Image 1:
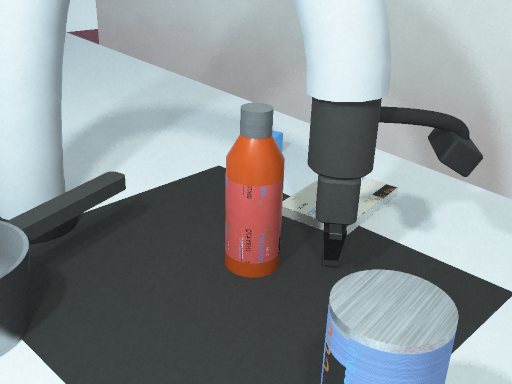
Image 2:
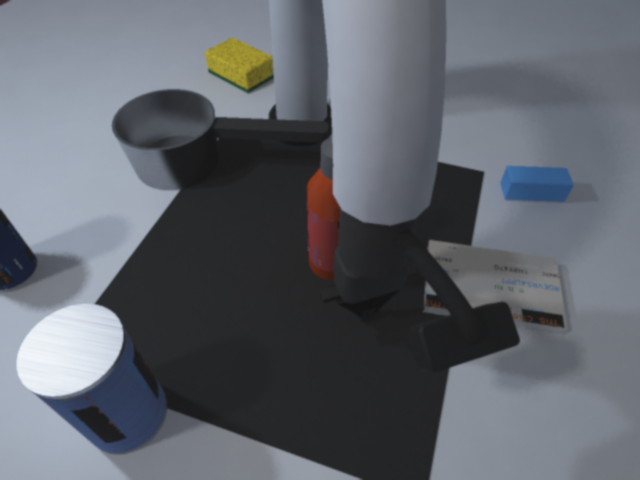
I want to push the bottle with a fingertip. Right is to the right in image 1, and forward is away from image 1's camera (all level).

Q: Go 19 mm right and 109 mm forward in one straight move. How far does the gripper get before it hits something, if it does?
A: About 52 mm
